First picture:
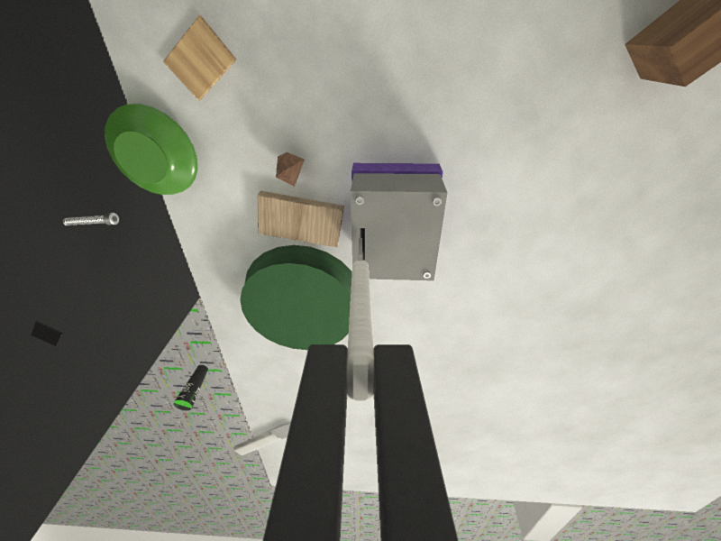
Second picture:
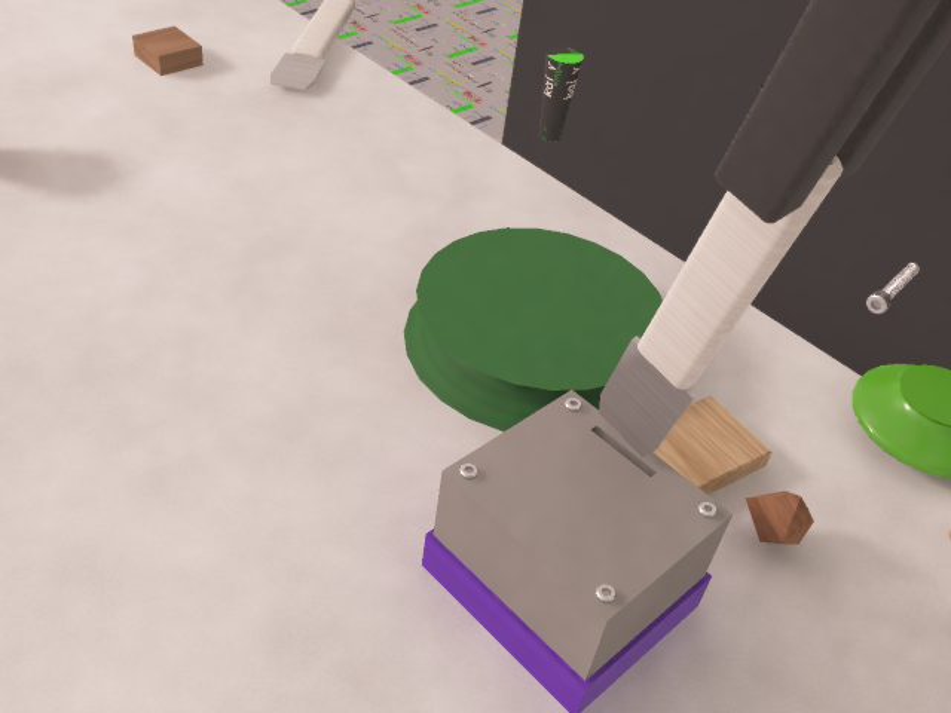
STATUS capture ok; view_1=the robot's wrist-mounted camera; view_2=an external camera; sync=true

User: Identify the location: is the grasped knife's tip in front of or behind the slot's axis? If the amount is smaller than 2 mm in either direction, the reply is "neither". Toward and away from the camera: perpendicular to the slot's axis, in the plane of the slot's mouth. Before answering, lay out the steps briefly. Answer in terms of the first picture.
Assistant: The first picture: tip at (360, 251), slot at (362, 244)
The second picture: tip at (621, 434), slot at (623, 450)
Let g be the gap along the axis, d the offset away from the first picture's camera, and s the offset to the right in the first picture
s ≈ -0.8 mm
In the first picture it looks 4.8 mm out along the axis: 0.52 g + 0.85 d = 4.8
In the second picture it looks -2.1 mm across the axis (right is positive): -0.84 d - 0.55 s = -2.1
Solving: g = 4.3 mm, d = 3.0 mm
Answer: Behind

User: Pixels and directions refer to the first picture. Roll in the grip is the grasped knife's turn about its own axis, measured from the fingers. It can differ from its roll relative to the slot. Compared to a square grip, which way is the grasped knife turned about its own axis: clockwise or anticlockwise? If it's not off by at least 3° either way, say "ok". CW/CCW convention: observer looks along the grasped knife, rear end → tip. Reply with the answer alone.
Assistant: ok

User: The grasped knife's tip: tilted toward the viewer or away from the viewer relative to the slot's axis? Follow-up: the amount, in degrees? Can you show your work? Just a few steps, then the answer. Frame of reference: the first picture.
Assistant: If it were straight, the grasped knife would be seen about 33° from end-on
It's seen about 20° from end-on
Its rear end leans 33 - 20 = 13° toward the viewer, so its tip points away from the viewer
Answer: 13° away

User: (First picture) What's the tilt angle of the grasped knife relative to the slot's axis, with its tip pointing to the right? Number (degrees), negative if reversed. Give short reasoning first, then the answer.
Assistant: Tip at (360, 251)
50 mm back along its center line: (360, 286)
If it were straight, that would be at (355, 303)
The difference has a component of 3.6 px to the right
At about 1.94 px/mm, that's 3.6 / 1.94 = 1.9 mm
Its rear end leans asin(1.9 / 50) = 2° that way, so its tip points to the left
Answer: -2

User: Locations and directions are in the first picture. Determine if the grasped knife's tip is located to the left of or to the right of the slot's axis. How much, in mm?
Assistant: 0.8 mm left

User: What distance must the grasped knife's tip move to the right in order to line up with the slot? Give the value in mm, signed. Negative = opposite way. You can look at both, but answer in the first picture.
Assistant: 0.8
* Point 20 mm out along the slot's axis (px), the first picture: (360, 261)
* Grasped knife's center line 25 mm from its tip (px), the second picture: (650, 388)
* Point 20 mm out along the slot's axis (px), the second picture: (637, 404)
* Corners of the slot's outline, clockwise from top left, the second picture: (590, 429), (596, 425), (657, 472), (650, 477)
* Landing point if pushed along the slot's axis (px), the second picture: (618, 443)
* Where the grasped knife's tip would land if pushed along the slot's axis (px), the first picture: (360, 248)
